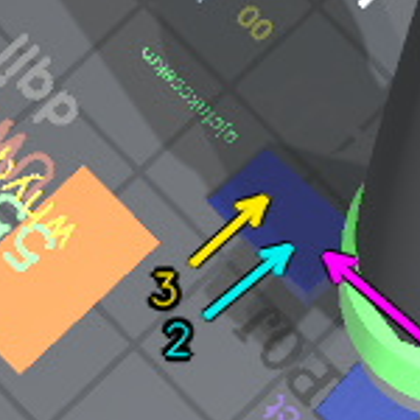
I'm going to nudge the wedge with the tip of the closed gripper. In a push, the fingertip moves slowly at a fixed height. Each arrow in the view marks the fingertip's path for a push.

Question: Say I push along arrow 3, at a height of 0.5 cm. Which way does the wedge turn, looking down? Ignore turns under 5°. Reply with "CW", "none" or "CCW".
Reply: CW
